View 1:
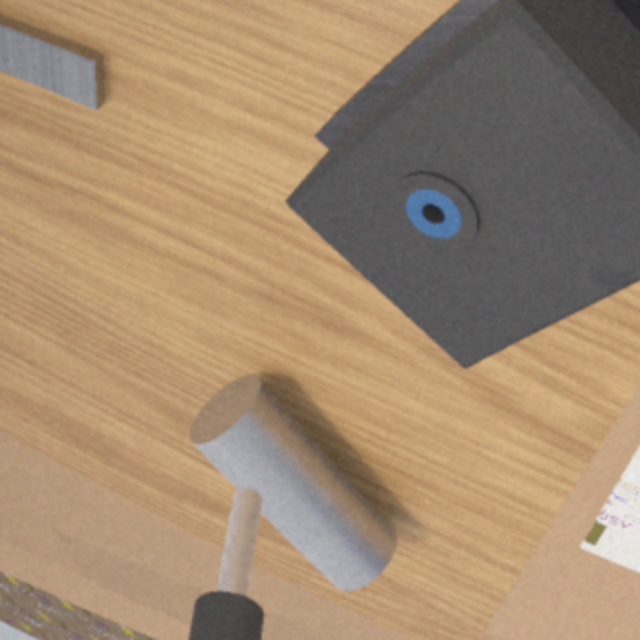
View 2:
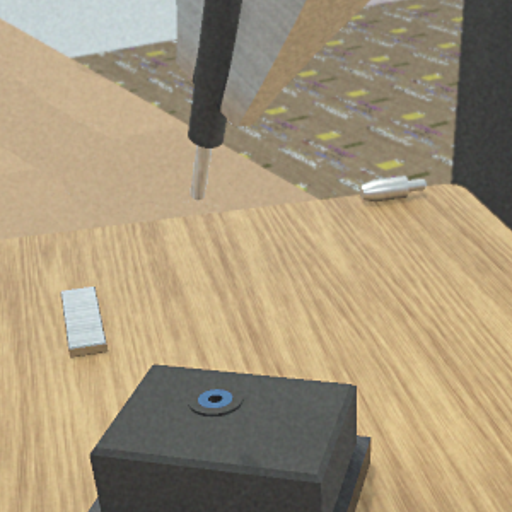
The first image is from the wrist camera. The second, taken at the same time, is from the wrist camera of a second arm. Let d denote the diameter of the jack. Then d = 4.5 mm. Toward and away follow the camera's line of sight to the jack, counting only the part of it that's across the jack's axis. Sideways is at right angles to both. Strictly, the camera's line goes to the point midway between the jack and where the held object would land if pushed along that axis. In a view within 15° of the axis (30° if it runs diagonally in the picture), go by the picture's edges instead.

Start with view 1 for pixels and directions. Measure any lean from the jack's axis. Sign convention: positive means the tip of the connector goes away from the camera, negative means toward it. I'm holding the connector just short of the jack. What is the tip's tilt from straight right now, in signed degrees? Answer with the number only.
14
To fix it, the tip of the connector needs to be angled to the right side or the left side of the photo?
It needs to be angled to the right side.
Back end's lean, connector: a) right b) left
a
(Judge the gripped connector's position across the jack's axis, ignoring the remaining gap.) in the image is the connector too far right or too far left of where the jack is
too far left
